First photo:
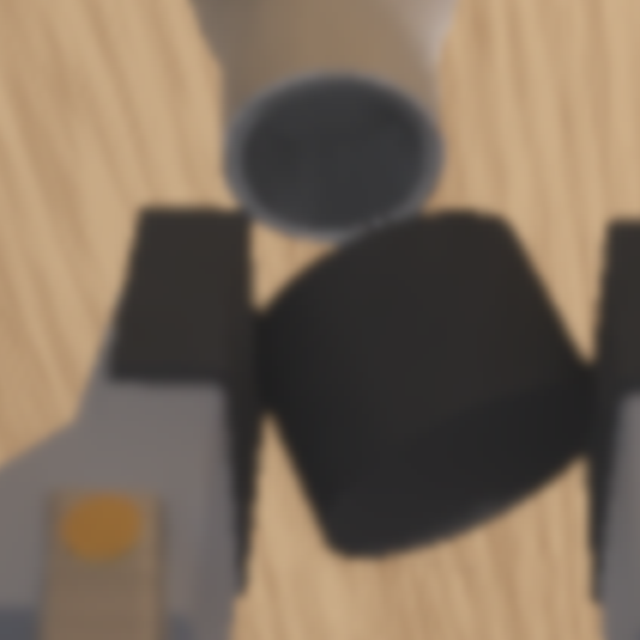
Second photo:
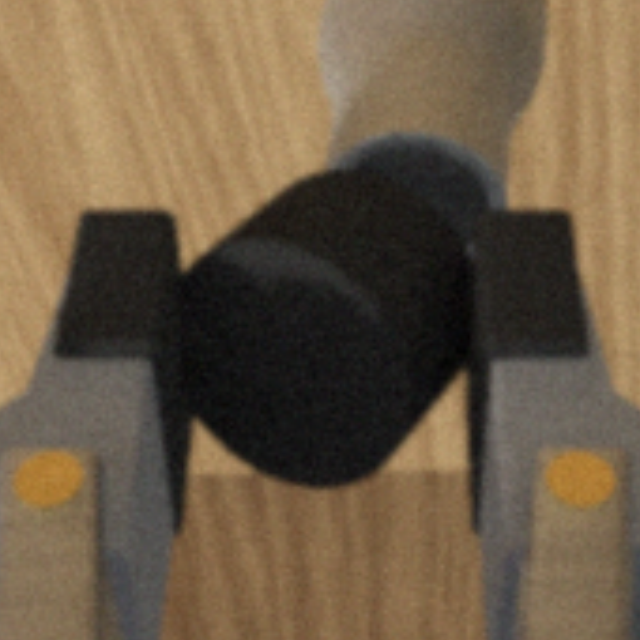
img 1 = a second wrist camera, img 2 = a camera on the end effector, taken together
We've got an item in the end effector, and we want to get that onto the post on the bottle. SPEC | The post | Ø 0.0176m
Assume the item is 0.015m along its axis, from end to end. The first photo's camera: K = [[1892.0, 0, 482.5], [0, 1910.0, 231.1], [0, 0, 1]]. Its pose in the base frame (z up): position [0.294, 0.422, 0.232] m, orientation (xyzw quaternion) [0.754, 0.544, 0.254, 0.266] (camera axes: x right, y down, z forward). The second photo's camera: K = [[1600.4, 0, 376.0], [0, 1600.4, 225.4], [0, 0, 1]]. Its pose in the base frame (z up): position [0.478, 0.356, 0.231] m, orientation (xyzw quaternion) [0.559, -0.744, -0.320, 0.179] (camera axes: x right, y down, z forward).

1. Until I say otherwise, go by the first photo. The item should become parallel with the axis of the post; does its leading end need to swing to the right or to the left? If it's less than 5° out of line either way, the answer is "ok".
right

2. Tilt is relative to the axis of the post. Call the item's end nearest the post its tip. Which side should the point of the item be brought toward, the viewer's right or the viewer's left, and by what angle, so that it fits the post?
The viewer's right, 20°

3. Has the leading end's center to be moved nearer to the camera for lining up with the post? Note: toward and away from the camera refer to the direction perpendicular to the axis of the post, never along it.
yes

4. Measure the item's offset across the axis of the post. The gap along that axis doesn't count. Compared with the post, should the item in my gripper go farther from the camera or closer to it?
It should go closer to the camera.

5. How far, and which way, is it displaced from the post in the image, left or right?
3 mm right

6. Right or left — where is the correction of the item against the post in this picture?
Left

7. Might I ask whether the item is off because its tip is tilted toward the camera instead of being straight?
Yes

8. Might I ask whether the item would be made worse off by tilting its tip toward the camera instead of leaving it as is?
Yes

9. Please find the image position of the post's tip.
(333, 163)

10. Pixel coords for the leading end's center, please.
(382, 299)

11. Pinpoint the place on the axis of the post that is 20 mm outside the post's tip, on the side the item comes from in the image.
(343, 352)

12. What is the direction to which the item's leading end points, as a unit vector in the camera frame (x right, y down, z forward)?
[-0.42, -0.79, 0.45]

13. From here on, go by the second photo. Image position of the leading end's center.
(366, 286)

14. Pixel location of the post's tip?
(413, 206)

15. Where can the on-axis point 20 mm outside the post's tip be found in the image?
(395, 364)

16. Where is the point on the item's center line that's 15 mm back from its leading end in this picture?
(284, 367)

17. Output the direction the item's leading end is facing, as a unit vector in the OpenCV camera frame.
[0.43, -0.40, 0.81]

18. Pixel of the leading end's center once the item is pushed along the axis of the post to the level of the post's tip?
(380, 188)

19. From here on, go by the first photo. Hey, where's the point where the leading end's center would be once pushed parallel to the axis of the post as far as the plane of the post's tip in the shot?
(373, 182)

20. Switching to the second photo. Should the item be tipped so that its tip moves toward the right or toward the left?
Its tip should move toward the left.
